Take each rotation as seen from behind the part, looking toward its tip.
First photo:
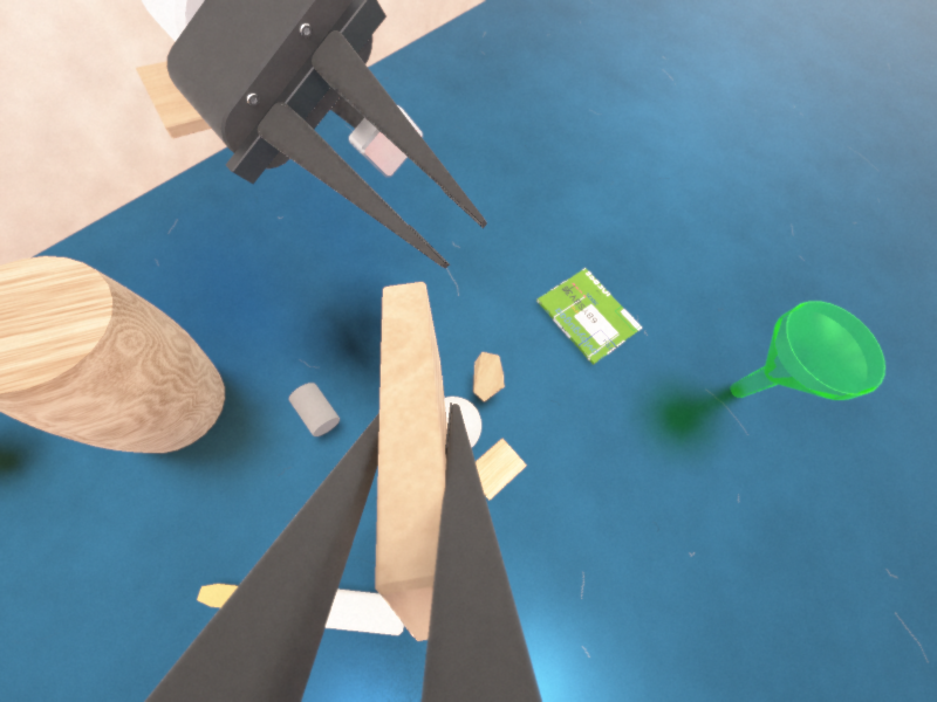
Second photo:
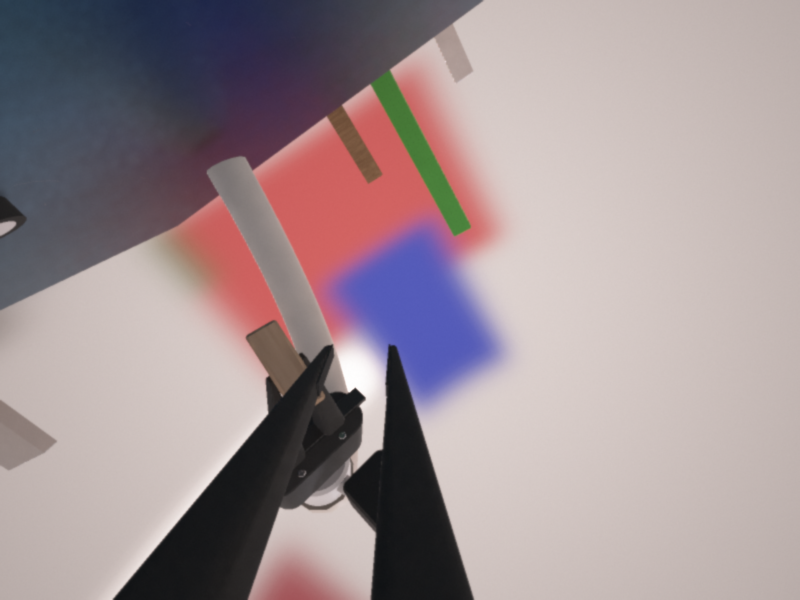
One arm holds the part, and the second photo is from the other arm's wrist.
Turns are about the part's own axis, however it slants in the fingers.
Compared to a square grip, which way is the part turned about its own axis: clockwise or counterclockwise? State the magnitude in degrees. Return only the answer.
Counterclockwise, 4 degrees
